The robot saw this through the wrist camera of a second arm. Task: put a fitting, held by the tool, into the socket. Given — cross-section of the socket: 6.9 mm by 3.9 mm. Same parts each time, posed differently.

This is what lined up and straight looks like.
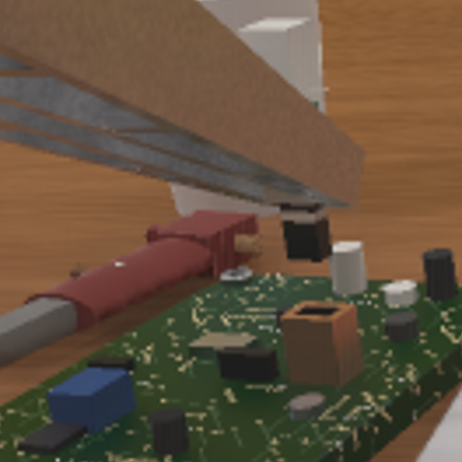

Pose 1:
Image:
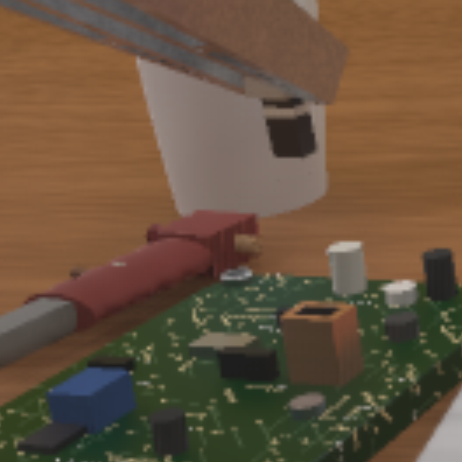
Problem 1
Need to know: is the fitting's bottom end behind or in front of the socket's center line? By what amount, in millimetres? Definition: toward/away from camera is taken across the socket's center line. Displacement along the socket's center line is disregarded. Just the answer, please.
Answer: 0 mm
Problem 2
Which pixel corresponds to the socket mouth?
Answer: (318, 310)
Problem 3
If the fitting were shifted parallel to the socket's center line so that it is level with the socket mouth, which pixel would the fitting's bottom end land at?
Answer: (318, 310)

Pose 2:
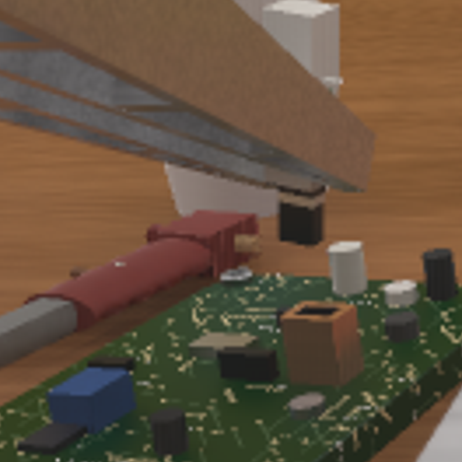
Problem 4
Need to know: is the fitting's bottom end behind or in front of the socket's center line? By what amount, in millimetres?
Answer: in front, 2 mm
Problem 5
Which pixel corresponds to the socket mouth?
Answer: (318, 310)
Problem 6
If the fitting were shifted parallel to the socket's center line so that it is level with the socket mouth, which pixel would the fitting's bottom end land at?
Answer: (312, 315)

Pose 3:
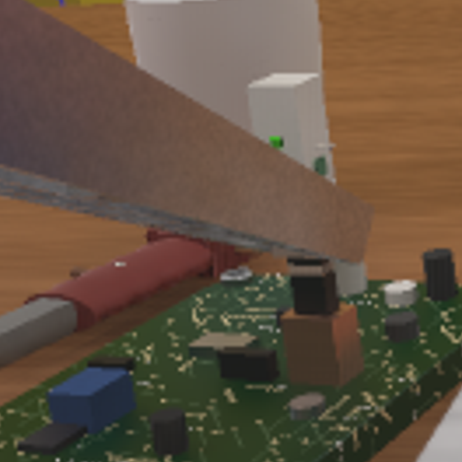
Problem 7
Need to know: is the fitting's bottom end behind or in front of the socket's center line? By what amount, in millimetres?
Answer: 0 mm
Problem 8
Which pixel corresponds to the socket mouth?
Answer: (318, 310)
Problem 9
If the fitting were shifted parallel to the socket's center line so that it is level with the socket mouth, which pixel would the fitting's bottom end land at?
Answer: (317, 310)

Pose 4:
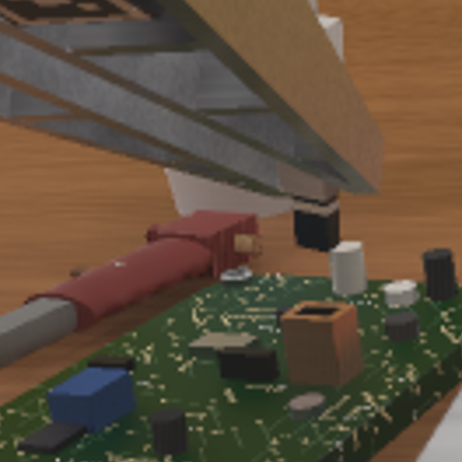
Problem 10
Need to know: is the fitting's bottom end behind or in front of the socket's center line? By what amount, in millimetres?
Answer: behind, 3 mm
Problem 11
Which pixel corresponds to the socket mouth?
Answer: (318, 310)
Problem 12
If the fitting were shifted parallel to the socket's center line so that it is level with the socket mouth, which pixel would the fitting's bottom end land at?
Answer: (326, 303)

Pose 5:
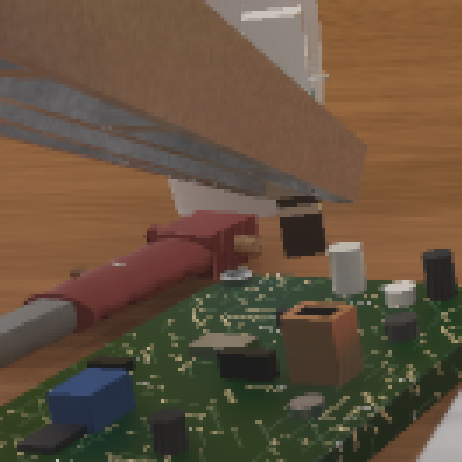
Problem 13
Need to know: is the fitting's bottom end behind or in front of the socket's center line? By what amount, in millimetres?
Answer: in front, 6 mm
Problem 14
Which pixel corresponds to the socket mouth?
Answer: (318, 310)
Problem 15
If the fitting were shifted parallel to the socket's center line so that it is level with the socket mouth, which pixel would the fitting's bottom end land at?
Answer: (316, 322)

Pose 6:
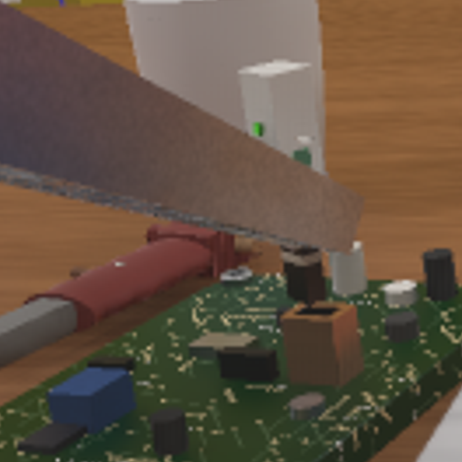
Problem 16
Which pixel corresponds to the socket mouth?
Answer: (318, 310)
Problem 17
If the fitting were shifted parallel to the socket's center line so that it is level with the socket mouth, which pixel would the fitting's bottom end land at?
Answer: (309, 311)

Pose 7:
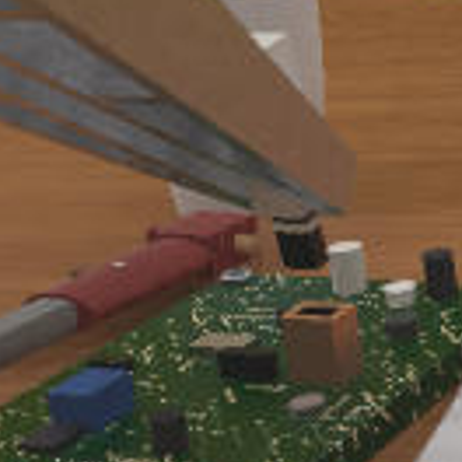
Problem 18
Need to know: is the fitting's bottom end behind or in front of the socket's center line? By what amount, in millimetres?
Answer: in front, 1 mm
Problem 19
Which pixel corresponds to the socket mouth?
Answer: (318, 310)
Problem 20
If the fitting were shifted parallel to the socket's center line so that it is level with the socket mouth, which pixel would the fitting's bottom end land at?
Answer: (314, 314)
